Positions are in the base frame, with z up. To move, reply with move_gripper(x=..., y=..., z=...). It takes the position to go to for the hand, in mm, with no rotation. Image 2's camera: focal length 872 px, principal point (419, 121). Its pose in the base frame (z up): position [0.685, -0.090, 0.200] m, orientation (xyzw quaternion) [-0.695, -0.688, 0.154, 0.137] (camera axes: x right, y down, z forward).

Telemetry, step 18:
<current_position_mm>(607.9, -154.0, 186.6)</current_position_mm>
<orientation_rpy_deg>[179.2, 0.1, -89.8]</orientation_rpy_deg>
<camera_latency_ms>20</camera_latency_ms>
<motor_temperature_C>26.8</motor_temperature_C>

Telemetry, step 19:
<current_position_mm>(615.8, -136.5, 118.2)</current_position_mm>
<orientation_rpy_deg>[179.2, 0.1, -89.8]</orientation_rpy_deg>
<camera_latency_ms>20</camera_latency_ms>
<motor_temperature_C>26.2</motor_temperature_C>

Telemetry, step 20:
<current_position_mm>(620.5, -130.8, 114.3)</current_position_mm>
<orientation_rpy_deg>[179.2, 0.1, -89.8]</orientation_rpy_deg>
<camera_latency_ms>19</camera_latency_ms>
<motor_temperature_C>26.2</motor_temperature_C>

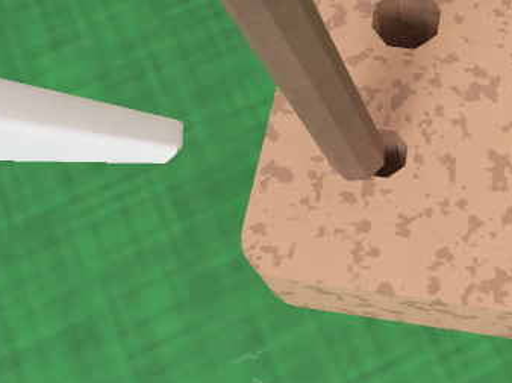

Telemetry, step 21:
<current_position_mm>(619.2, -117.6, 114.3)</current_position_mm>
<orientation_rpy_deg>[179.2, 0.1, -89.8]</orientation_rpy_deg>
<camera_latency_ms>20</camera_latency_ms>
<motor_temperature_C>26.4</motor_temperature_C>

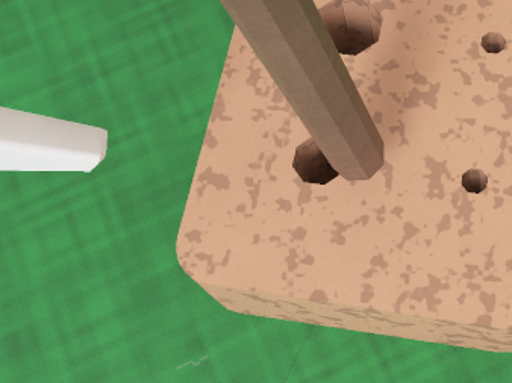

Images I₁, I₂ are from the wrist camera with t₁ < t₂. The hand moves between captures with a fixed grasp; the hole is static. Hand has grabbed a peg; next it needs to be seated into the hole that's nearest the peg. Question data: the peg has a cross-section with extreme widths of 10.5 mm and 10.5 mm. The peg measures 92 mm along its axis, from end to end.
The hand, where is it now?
(619.2, -117.6, 114.3)

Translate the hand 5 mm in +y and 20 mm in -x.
move_gripper(x=599.2, y=-112.6, z=114.3)

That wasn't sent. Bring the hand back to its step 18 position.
move_gripper(x=607.9, y=-154.0, z=186.6)
